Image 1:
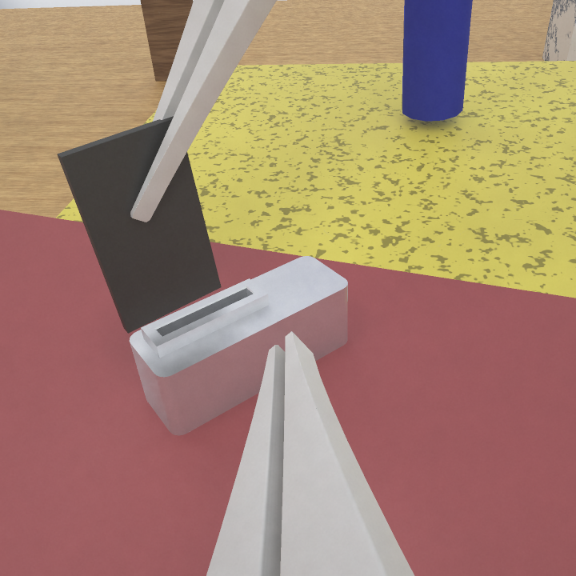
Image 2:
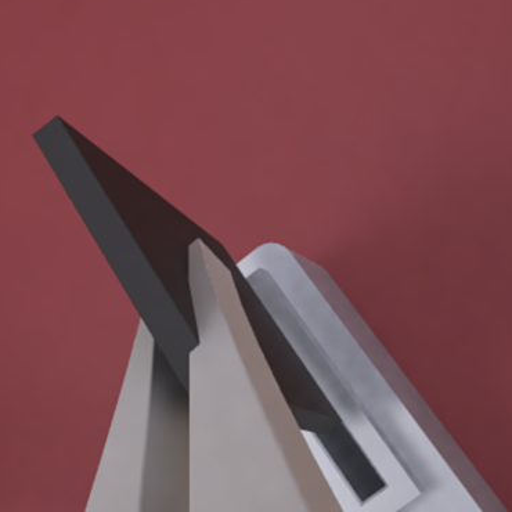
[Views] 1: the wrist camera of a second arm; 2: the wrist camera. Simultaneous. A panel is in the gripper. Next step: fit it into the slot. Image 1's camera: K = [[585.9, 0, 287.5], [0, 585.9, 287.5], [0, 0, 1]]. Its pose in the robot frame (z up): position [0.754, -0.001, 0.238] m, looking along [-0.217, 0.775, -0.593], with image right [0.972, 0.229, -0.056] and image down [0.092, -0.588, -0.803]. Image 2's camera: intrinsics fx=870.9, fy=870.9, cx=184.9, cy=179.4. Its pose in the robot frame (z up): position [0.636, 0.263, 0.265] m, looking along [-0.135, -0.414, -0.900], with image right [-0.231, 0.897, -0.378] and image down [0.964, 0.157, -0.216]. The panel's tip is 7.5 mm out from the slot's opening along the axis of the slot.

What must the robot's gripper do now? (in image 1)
Swing the panel's back end 4° to the right and 3° toward the viewer, pivoting on its tip. Shift the panel 15.0 mm to the right and 2.6 mm away from the viewer. Then guide it straight in.
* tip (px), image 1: [174, 307]
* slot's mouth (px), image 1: [206, 310]
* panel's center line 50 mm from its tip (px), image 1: [145, 216]
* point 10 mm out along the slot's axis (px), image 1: [203, 294]
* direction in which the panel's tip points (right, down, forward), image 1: [0.14, 0.82, 0.56]
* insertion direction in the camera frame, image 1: [0.06, 0.80, 0.59]
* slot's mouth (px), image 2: [305, 395]
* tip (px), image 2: [270, 334]
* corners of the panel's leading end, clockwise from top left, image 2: [205, 257], [222, 244], [343, 421], [323, 434]
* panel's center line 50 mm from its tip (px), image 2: [202, 295]
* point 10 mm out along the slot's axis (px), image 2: [294, 396]
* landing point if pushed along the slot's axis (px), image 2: [279, 336]
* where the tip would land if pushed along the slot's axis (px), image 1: [176, 319]
